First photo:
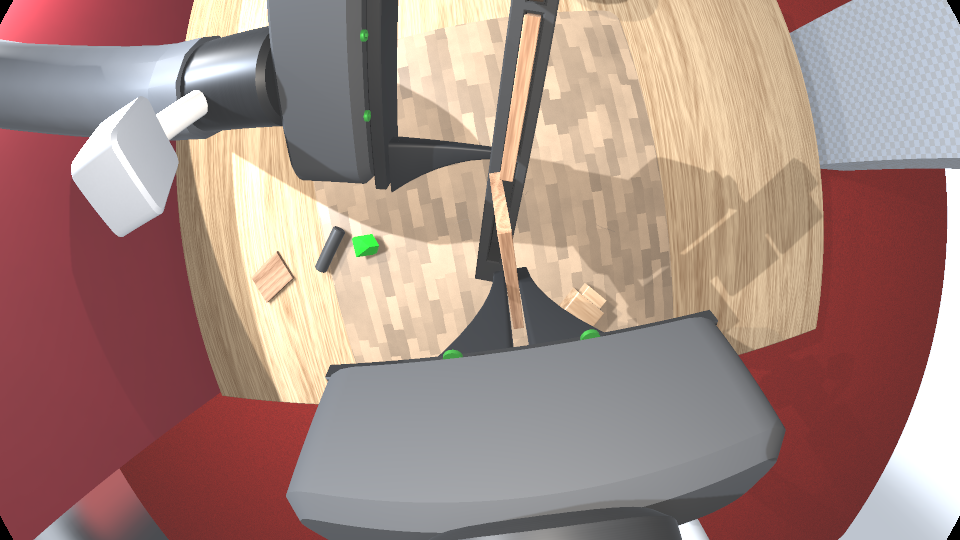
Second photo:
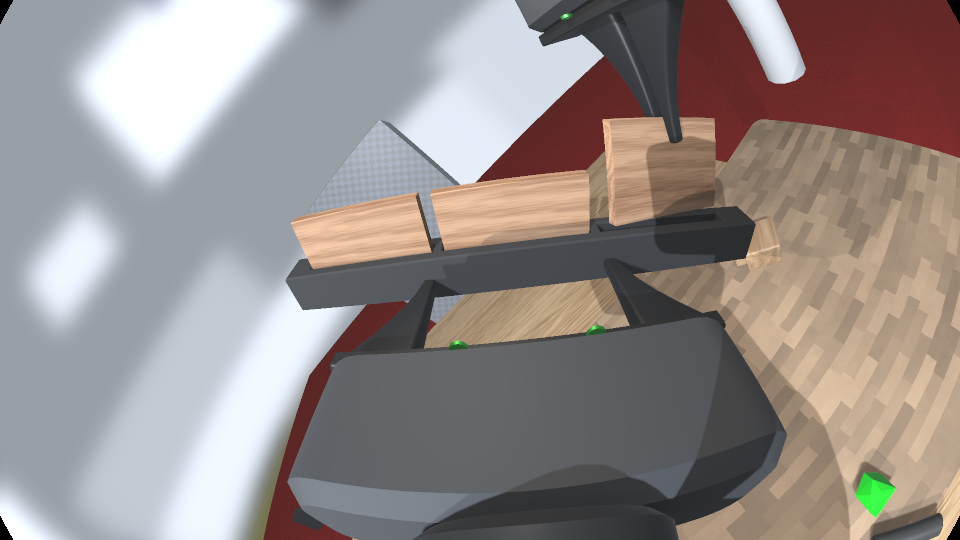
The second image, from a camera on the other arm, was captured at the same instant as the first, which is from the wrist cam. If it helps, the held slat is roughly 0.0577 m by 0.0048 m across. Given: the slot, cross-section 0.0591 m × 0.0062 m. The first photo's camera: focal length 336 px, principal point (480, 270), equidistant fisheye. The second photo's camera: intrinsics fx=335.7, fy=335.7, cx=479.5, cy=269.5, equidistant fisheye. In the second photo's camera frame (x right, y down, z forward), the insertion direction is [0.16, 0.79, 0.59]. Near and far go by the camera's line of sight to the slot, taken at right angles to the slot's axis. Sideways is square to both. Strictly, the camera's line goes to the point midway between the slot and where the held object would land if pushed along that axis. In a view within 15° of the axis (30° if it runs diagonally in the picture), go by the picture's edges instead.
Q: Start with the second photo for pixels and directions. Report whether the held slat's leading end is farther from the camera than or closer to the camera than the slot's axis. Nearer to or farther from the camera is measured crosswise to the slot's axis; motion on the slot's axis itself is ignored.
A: Farther
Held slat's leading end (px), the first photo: (503, 224)
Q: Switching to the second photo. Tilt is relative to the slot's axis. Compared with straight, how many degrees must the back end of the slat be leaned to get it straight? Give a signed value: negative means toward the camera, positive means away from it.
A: -10.6°
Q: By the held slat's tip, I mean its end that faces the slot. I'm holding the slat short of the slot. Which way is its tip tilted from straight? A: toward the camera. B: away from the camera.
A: A
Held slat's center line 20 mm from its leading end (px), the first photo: (507, 253)
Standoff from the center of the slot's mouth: 2.2 mm
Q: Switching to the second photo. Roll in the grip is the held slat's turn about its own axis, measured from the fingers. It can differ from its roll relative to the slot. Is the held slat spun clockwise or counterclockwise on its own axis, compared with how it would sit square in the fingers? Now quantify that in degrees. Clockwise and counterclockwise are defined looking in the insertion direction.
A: 0.0°
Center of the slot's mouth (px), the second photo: (664, 220)
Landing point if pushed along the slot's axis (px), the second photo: (666, 217)
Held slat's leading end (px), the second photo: (667, 213)
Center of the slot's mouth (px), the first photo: (500, 218)
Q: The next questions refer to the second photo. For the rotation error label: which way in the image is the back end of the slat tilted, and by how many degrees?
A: Left, 6.0°
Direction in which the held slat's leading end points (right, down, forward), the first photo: [-0.05, -0.72, 0.69]
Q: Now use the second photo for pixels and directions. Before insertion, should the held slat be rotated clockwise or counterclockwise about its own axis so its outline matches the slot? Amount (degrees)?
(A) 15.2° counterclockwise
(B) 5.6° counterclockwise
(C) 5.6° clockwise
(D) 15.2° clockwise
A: D
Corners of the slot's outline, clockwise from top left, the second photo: (597, 223), (716, 211), (723, 218), (601, 230)
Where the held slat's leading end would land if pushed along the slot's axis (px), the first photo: (503, 221)
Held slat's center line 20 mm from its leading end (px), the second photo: (667, 166)
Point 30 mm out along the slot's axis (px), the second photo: (671, 151)
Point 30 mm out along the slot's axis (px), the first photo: (492, 261)
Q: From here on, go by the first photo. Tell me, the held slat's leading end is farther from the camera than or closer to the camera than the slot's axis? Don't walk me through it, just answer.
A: Farther
